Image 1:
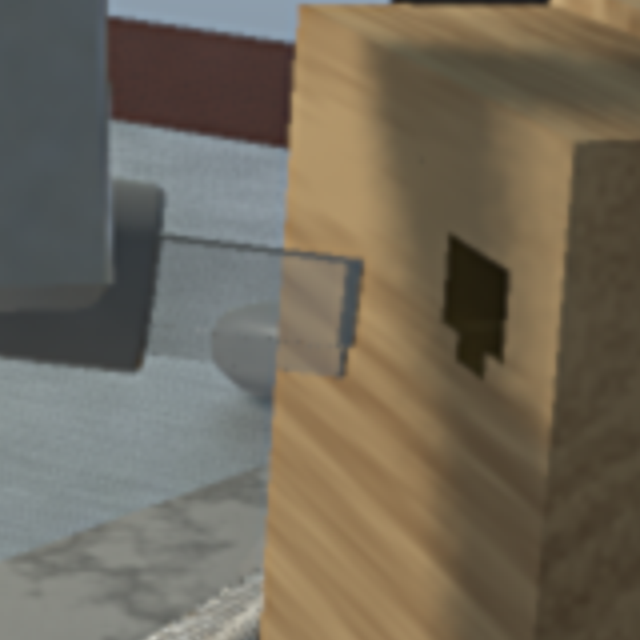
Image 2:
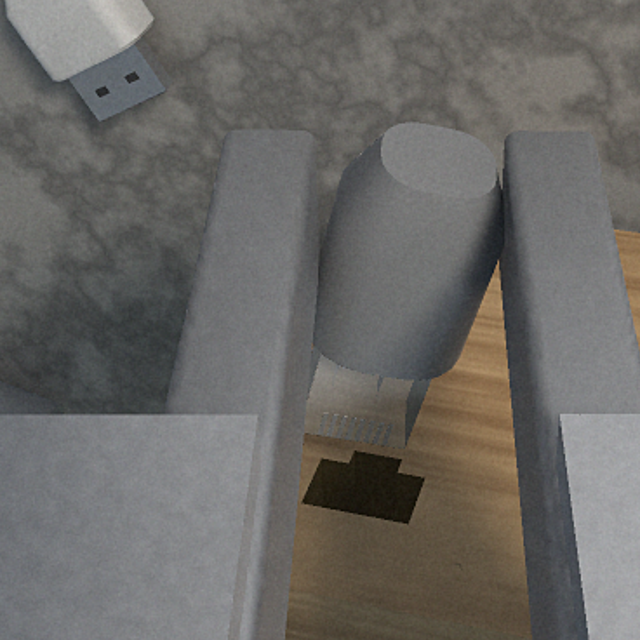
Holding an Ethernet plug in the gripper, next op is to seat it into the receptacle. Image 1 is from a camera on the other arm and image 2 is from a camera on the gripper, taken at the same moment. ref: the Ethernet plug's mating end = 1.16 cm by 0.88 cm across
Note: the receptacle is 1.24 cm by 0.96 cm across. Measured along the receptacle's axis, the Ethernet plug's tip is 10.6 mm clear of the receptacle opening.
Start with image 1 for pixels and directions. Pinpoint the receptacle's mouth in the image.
(475, 297)
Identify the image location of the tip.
(350, 304)
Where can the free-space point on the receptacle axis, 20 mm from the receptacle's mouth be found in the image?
(227, 305)
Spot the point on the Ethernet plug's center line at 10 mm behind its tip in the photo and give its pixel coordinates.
(218, 288)
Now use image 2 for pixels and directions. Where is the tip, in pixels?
(352, 417)
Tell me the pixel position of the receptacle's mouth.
(363, 490)
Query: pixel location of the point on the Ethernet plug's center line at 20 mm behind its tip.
(394, 292)
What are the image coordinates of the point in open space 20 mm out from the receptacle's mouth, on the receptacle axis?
(360, 352)
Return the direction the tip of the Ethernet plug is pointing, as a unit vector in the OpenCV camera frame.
[-0.25, 0.71, 0.66]
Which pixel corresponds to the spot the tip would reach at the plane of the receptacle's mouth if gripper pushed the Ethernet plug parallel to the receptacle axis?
(354, 488)
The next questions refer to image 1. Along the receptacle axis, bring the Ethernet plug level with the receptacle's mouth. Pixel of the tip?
(480, 300)
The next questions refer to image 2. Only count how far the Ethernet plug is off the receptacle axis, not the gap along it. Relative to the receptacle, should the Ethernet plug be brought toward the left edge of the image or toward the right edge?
It should be brought toward the right edge.
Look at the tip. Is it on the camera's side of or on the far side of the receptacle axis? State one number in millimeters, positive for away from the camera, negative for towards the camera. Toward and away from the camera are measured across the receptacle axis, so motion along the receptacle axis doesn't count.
0
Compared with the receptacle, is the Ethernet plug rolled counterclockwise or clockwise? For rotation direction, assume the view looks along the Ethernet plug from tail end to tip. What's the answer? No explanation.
Counterclockwise
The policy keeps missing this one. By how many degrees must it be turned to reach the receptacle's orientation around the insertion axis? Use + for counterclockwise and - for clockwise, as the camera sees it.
-15°
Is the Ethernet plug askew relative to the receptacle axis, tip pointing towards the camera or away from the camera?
Away
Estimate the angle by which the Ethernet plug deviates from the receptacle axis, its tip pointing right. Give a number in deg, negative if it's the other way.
-13
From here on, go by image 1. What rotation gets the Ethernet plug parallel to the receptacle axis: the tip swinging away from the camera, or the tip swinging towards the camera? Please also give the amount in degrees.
13 degrees away
